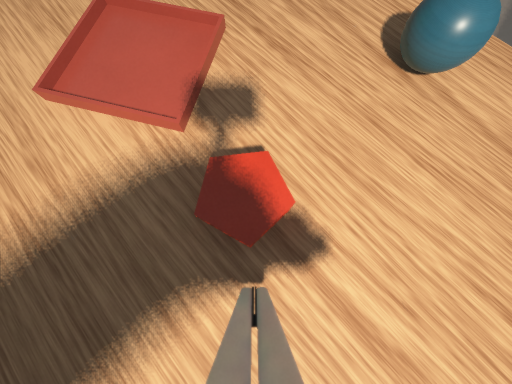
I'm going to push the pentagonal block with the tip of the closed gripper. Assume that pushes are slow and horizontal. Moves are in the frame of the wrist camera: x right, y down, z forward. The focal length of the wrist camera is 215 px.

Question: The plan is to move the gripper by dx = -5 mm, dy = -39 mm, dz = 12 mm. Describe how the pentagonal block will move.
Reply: It slides along with almost no turn.
